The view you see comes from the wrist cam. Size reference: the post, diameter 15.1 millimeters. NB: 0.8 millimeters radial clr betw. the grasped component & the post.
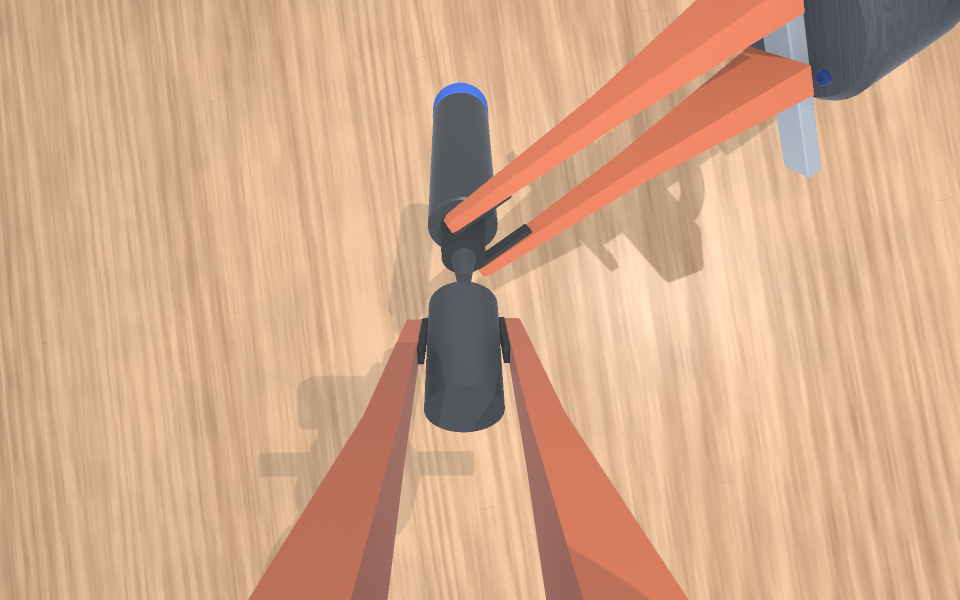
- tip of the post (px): (463, 279)
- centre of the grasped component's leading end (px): (463, 305)
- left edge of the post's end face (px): (456, 279)
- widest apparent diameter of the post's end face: 15 px
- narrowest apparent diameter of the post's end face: 11 px
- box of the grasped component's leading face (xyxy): [429, 280, 497, 328]
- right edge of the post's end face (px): (471, 279)
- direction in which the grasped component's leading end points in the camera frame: [-0.03, -0.70, 0.71]
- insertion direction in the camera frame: [-0.03, -0.69, 0.72]
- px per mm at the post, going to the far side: 2.5
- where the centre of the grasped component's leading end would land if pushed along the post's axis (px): (462, 276)
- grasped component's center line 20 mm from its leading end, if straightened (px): (464, 360)
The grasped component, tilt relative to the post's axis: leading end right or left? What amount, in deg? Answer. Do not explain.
0.2 degrees right
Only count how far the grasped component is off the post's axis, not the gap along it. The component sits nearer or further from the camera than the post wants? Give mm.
Nearer, 1 mm.
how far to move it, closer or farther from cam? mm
farther, 1 mm
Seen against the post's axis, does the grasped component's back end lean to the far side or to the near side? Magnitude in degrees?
0.5 degrees to the far side
